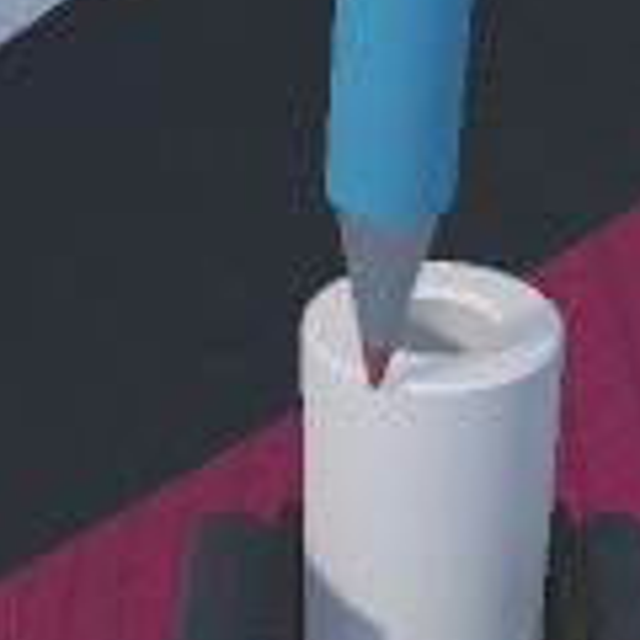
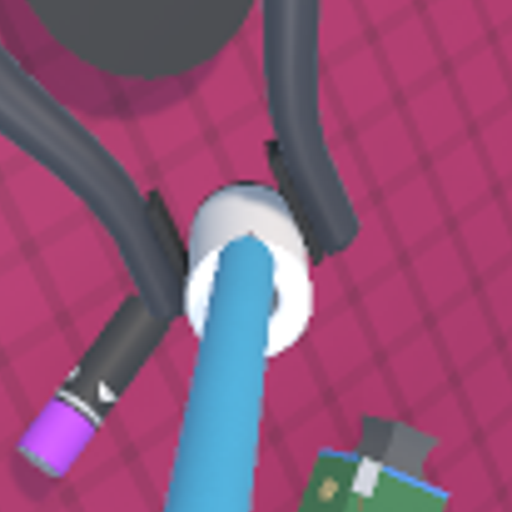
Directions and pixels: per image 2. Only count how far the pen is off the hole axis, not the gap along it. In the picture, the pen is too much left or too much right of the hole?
Too much right

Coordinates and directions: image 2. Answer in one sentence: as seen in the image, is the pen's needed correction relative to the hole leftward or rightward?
Its needed correction is leftward.

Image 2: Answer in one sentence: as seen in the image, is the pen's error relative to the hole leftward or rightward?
Its error is rightward.

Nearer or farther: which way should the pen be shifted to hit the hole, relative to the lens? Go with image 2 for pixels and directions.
Farther

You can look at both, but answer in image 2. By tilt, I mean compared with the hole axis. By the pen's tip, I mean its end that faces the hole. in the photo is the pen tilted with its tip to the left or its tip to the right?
right

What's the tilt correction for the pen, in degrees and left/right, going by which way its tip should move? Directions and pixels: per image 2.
3° left

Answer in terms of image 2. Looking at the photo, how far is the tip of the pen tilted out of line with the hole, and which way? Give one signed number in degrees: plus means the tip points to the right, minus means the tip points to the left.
3°
